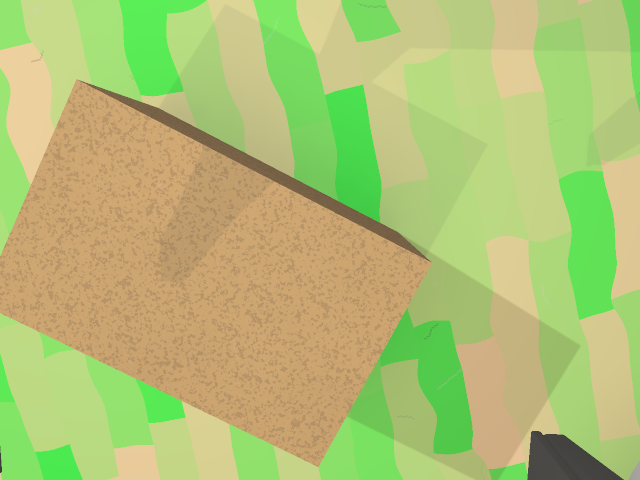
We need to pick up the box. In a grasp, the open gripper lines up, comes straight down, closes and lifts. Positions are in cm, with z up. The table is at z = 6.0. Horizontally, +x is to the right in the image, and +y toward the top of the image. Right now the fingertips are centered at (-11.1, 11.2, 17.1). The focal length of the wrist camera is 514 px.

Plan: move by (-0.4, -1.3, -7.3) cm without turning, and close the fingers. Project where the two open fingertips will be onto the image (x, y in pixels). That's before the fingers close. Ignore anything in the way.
(132, 361) and (425, 368)

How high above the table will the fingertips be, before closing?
3.8 cm

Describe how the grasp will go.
It slips out of the fingers as they lift.
